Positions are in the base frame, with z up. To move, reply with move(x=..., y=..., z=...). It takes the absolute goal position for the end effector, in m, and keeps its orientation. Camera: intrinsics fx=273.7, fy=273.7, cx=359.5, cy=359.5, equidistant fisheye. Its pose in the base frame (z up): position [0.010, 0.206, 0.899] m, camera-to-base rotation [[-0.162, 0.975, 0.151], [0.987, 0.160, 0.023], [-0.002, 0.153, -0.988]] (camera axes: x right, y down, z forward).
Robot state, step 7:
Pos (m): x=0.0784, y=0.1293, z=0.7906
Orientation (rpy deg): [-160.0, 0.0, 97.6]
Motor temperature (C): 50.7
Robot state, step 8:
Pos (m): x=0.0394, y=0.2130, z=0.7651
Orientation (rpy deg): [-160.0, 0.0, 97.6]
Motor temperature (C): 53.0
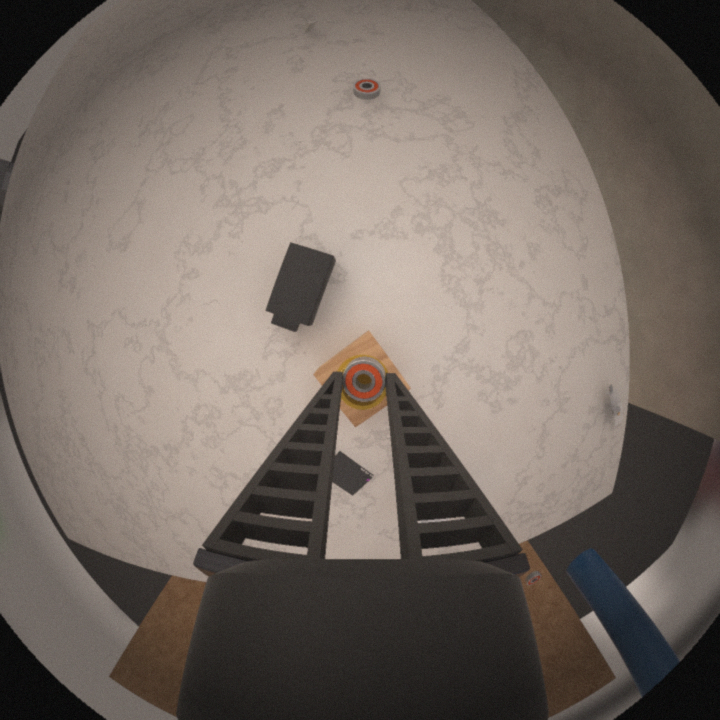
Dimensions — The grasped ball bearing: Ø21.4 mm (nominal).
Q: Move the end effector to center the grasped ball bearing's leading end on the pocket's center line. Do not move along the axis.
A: move(x=0.0451, y=0.2127, z=0.7651)
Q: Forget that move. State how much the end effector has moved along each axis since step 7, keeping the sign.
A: x=-0.0390, y=0.0837, z=-0.0255
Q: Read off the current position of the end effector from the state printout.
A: x=0.0394, y=0.2130, z=0.7651
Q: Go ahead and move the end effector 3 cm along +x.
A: move(x=0.0694, y=0.2130, z=0.7651)
